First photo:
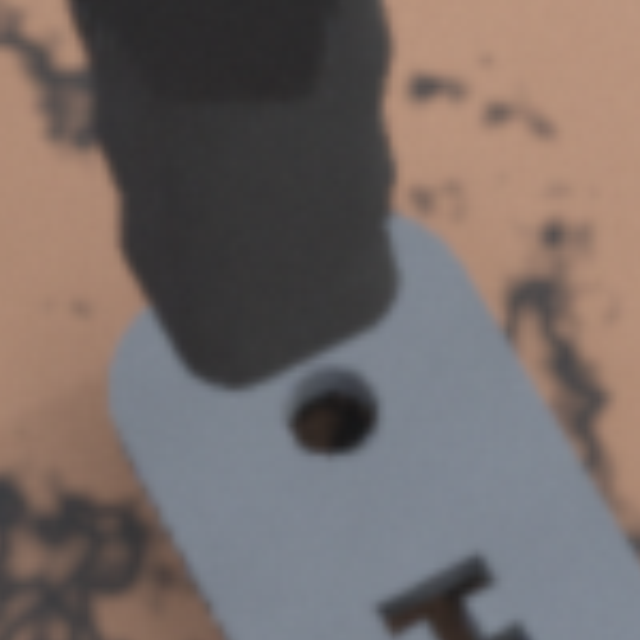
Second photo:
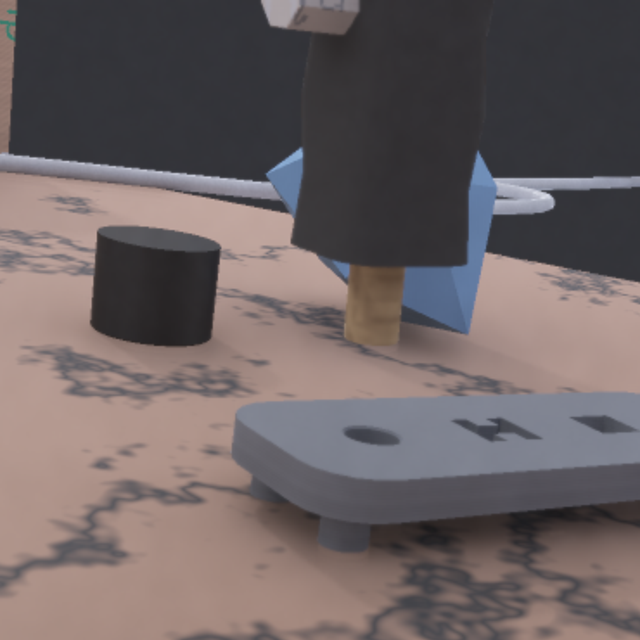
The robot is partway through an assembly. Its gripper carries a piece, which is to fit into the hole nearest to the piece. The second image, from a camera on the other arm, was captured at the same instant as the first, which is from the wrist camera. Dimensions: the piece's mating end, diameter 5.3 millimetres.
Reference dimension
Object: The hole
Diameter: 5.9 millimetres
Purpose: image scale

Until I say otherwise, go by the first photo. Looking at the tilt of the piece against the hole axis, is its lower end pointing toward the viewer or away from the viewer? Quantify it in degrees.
3° toward

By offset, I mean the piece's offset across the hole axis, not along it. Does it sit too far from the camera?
Yes.

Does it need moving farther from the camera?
No.
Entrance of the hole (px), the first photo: (331, 411)
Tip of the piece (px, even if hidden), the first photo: (265, 318)
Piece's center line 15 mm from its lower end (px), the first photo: (250, 205)
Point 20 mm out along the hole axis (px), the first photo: (319, 290)
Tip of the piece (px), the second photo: (370, 339)
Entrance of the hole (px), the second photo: (372, 435)
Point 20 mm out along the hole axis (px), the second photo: (402, 240)
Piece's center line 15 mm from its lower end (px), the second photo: (385, 182)
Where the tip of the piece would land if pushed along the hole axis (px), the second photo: (355, 443)
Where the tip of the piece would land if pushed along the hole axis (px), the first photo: (274, 380)

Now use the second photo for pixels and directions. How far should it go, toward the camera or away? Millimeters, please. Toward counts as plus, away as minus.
-3.9 mm

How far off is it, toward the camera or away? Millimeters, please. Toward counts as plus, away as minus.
+3.9 mm
